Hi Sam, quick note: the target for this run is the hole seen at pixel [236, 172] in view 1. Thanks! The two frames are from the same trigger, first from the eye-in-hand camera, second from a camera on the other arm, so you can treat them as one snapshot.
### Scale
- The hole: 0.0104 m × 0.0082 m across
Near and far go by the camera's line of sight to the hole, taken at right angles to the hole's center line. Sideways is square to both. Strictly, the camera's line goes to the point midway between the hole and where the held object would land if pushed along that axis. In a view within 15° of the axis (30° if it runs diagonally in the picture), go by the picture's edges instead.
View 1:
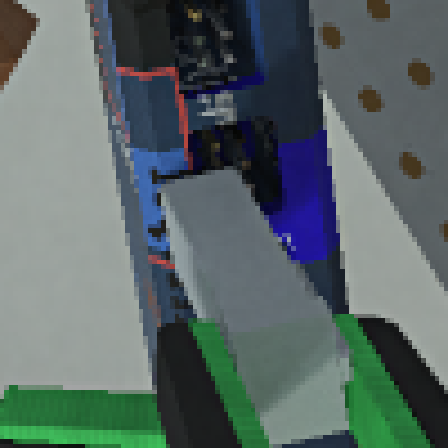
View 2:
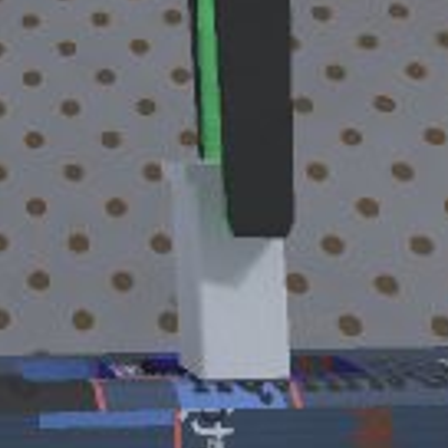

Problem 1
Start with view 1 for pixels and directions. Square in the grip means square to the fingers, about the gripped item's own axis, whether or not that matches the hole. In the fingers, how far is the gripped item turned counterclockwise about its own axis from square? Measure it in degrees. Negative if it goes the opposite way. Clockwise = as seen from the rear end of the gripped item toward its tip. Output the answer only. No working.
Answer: 11.9

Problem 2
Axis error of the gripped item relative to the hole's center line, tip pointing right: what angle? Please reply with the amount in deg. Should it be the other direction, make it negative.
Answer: -0.9

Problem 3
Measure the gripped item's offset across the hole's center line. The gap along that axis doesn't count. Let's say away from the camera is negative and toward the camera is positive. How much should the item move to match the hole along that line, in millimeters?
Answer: +2.8 mm
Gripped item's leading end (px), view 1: (204, 217)
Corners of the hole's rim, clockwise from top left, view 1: (185, 131), (273, 114), (286, 211), (201, 228)
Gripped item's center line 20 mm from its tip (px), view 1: (278, 358)
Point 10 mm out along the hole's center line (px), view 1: (271, 234)
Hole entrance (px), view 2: (186, 367)
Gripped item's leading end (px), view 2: (233, 373)
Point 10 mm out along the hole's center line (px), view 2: (182, 276)
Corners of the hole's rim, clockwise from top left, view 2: (130, 359), (219, 357), (246, 376), (151, 377)
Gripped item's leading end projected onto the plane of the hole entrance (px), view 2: (234, 375)
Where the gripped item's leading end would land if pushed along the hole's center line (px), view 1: (204, 216)
